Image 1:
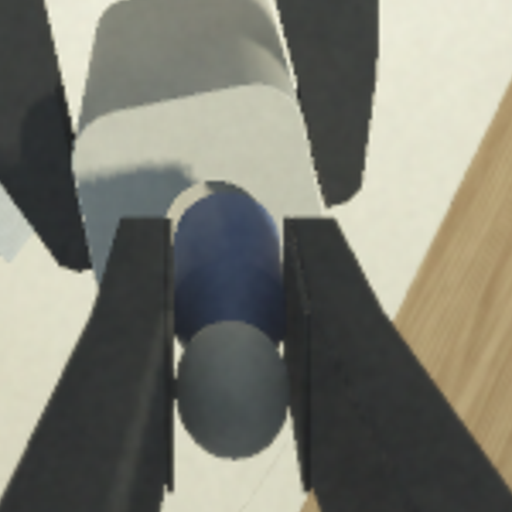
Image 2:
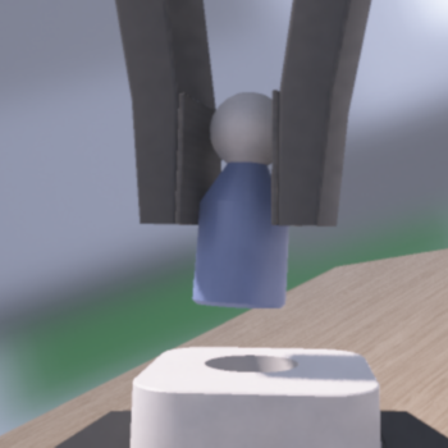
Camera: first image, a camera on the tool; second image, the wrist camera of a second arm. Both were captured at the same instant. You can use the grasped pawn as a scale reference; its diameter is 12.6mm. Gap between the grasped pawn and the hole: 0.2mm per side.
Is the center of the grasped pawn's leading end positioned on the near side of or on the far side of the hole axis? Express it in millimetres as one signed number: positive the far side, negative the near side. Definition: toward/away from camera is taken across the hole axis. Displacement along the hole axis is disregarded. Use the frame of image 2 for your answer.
-3

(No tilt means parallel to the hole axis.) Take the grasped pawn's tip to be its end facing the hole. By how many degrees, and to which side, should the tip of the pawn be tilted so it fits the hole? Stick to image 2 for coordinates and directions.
3° to the right

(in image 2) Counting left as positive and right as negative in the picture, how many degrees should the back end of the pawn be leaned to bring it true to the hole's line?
3°

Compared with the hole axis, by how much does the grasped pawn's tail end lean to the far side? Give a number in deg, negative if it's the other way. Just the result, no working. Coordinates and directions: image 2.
3

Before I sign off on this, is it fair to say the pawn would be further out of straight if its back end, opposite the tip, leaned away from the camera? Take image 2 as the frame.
Yes
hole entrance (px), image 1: (215, 231)
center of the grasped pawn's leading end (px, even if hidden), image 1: (226, 240)
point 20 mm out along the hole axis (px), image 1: (223, 329)
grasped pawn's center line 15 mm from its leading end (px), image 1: (229, 325)
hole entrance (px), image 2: (251, 363)
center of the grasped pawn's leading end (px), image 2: (239, 305)
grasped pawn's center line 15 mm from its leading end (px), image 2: (245, 194)
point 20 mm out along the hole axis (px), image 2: (253, 216)
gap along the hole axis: 8 mm
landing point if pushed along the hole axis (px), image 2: (238, 367)
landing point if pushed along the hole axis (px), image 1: (223, 206)

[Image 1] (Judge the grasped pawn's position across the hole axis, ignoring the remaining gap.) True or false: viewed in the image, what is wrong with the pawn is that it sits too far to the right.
True

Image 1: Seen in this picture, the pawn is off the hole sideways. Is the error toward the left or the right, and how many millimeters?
Toward the right, 1 mm
